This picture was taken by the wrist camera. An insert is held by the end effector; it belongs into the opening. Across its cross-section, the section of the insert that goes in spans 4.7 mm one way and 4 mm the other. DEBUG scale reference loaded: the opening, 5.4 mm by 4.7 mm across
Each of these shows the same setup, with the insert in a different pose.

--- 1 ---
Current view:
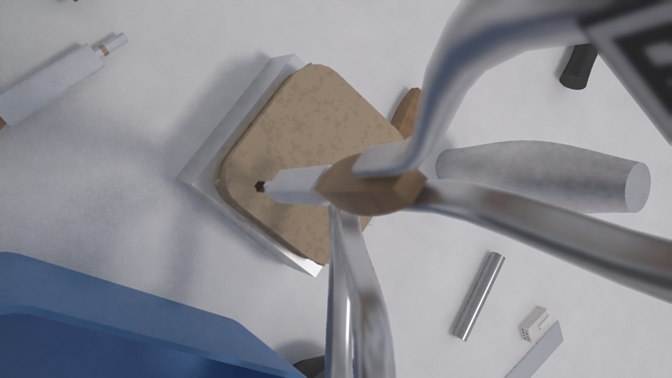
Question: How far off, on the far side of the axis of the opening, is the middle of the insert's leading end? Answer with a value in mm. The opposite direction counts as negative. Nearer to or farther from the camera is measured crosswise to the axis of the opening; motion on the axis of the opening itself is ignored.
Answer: 0.0
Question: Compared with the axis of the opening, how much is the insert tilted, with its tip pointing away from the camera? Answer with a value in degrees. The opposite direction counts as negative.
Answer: 0.0
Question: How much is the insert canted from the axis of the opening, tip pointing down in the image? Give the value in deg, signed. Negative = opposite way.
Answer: 0.0
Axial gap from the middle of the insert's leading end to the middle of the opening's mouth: 10.8 mm

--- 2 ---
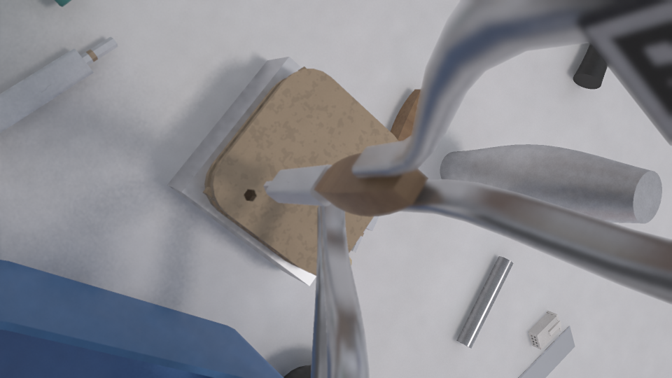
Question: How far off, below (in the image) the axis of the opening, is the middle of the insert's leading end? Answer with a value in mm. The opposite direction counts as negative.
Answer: -3.6
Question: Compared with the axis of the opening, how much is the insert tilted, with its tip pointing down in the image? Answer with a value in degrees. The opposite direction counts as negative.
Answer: 1.0
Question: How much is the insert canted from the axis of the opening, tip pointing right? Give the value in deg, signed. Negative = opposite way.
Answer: -2.2
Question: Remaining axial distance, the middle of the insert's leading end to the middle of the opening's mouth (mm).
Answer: Can't tell exactly from nearly end-on: roughly 0 to 13 mm. A side view would settle it.

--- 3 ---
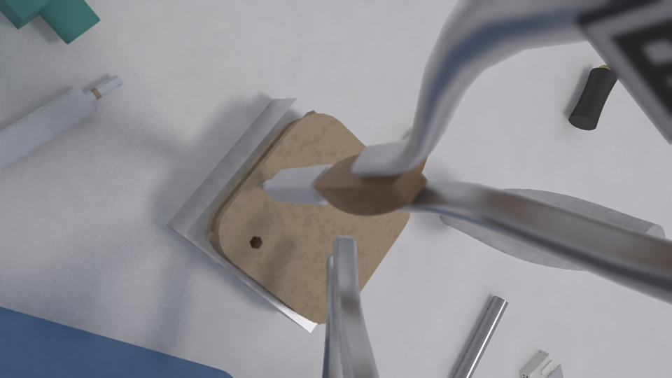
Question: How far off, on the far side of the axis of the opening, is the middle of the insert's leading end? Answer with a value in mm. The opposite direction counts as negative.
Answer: 1.3
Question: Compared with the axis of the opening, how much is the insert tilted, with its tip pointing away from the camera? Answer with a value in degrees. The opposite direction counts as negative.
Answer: -0.2
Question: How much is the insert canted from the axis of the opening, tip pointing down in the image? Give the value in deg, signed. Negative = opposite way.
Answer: -0.1
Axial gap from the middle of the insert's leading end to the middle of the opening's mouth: 0.2 mm
